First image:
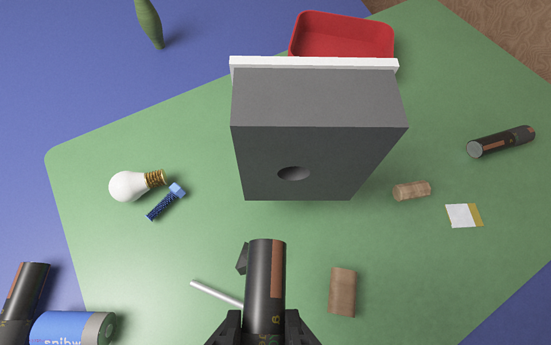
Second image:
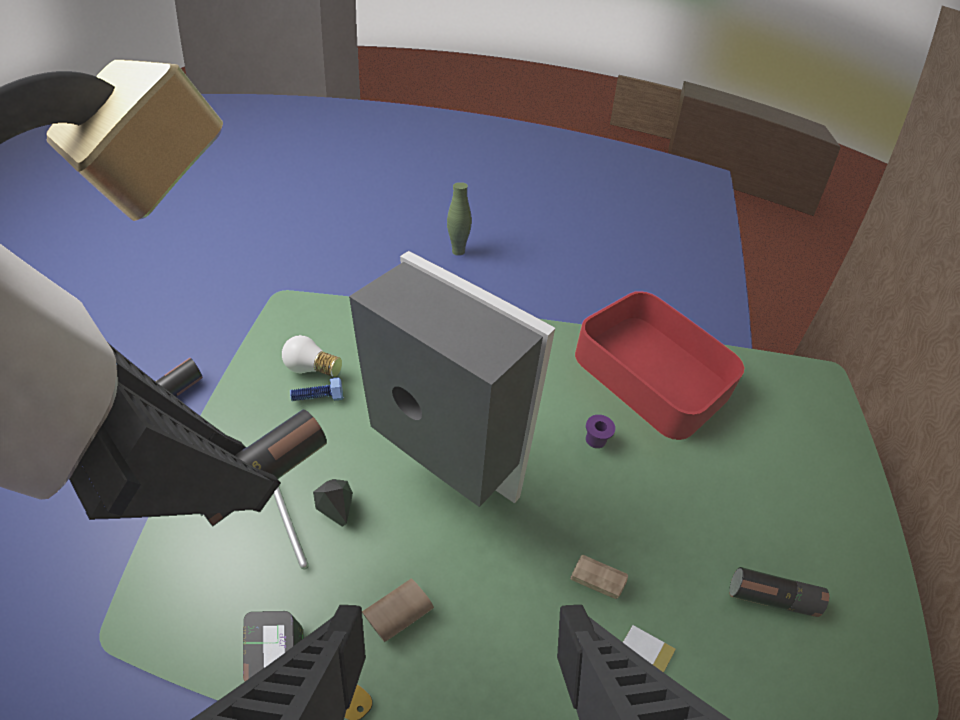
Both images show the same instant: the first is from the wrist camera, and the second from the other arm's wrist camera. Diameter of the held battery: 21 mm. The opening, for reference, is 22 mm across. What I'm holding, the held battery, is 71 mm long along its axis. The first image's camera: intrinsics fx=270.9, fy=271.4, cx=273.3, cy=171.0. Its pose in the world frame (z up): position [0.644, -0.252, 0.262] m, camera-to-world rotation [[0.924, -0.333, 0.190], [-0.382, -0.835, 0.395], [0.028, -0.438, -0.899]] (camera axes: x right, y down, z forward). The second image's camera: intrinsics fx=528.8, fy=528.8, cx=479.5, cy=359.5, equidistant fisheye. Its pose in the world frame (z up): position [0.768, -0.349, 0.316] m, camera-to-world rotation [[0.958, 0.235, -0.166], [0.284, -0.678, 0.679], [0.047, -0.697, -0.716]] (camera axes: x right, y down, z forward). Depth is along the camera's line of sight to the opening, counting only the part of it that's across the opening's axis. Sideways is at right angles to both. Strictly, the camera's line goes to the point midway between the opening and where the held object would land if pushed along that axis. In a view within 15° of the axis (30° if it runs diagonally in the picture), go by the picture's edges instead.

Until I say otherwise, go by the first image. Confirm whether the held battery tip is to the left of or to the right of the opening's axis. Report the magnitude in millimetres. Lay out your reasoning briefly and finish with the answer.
Leading end at x=267, y=242, opening at x=293, y=173
Gap along the axis ≈ 47.4 mm
Pushed straight in, it lands at x=267, y=166
Its miss has a component of 25.9 px left
Scale that way ≈ 1.54 px/mm
Offset = 25.9 / 1.54 = 16.8 mm
Final answer: left, 16.8 mm

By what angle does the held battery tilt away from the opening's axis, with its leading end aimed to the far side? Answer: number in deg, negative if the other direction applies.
2

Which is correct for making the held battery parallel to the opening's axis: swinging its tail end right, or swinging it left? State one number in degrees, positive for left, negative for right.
-3

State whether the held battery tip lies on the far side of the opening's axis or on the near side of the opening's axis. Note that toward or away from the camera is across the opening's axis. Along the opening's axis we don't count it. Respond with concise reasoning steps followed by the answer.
The first image: leading end at x=267, y=242, opening at x=293, y=173
The second image: leading end at x=314, y=426, opening at x=406, y=403
Let g be the gap along the axis, d the offset away from the first image's camera, and s the offset to the right in the first image
s ≈ -16.8 mm
In the first image it looks 37.4 mm out along the axis: 0.9 g + 0.43 d + 0.02 s = 37.4
In the second image it looks -20.6 mm across the axis (down is positive): 0.57 d + 0.82 s = -20.6
Solving: g = 47.6 mm, d = -12.0 mm
Final answer: near side
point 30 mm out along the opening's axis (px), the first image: x=295, y=217
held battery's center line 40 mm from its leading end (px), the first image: x=263, y=326
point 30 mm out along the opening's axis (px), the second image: x=366, y=437
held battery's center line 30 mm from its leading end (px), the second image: x=266, y=460
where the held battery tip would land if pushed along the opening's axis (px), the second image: x=381, y=373
